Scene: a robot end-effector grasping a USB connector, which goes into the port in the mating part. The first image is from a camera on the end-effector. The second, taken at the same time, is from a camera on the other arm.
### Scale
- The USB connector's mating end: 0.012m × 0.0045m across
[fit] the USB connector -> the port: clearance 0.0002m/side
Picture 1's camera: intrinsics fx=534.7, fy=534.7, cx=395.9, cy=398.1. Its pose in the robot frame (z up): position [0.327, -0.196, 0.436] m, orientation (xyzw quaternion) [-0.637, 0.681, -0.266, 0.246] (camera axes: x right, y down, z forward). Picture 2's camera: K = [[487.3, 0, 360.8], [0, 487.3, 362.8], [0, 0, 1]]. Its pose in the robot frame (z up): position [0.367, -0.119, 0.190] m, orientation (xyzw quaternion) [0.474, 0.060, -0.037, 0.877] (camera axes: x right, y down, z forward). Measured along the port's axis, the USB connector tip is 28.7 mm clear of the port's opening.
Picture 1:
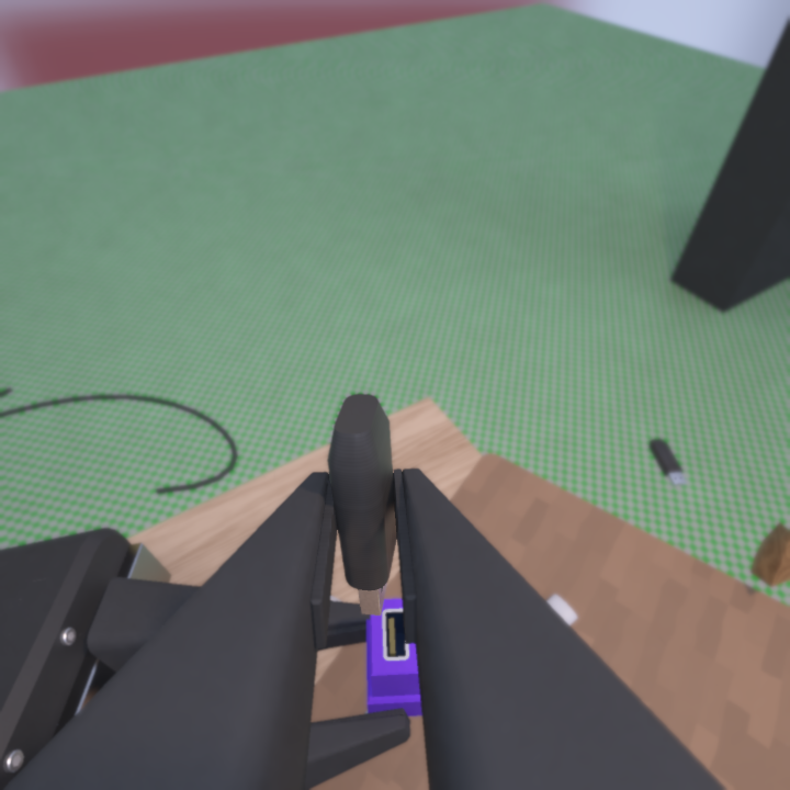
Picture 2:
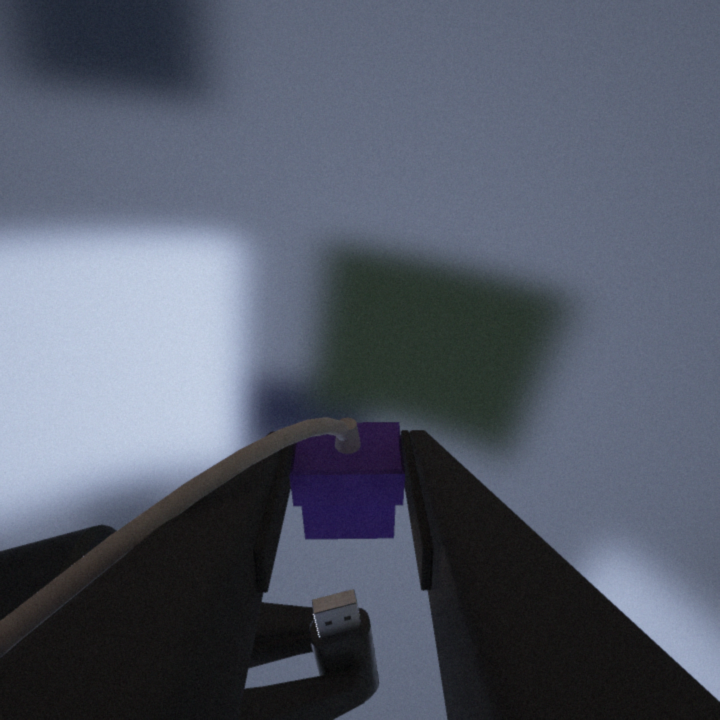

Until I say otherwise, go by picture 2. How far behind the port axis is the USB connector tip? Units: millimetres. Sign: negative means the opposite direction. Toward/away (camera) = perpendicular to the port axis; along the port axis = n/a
-4.3
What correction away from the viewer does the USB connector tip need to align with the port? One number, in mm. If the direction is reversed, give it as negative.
4.3
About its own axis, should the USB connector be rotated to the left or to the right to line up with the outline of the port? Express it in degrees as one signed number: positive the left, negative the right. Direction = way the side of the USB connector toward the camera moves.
11
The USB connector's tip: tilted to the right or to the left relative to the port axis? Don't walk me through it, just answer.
left
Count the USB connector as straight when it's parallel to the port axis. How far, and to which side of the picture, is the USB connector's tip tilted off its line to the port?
5° to the left
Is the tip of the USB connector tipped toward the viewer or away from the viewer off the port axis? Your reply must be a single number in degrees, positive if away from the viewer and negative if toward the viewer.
3
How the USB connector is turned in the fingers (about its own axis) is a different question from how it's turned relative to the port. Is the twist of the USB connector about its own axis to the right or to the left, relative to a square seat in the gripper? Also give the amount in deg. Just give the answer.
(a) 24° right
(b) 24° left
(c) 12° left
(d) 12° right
d
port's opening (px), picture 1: (395, 633)
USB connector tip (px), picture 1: (375, 592)
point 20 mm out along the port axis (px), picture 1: (395, 592)
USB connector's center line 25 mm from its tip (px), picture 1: (367, 514)
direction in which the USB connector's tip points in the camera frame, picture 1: [0.04, 0.83, 0.56]
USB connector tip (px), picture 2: (334, 600)
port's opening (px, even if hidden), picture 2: (349, 516)
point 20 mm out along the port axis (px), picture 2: (351, 566)
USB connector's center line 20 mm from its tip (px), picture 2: (342, 641)
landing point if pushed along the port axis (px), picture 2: (329, 532)
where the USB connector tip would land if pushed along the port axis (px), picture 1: (378, 652)
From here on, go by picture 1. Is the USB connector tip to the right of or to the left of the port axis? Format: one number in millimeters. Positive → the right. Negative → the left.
-4.5
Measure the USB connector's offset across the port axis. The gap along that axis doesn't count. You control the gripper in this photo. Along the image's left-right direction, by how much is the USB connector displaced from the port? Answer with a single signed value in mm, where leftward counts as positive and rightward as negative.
+4.5 mm
